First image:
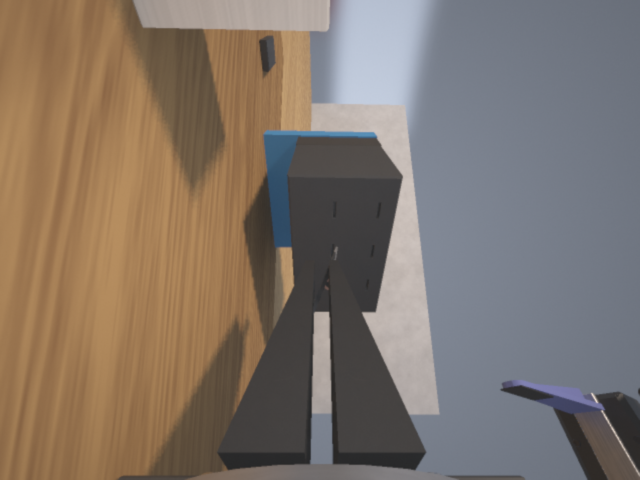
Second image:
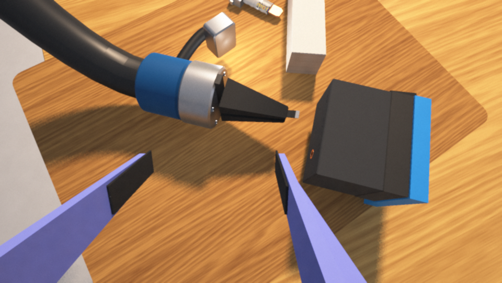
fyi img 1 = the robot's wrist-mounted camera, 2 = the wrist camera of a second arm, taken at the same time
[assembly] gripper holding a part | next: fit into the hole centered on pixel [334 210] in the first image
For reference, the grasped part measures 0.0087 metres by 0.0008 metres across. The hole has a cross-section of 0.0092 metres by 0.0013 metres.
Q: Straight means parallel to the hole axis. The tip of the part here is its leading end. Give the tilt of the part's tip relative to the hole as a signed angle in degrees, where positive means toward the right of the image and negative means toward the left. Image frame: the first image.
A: +16.6°
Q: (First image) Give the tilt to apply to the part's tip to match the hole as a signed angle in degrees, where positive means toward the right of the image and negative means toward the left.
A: -16.6°
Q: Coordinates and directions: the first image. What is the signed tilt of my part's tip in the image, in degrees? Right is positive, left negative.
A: 16.6°
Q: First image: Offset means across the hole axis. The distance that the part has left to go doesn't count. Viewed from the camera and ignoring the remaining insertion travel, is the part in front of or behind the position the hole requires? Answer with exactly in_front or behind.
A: behind
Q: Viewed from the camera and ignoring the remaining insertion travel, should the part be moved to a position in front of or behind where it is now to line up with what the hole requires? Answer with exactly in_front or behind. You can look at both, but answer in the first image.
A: in_front
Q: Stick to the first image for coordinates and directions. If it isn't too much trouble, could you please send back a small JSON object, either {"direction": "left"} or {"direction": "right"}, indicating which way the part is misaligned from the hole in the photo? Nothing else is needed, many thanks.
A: {"direction": "left"}
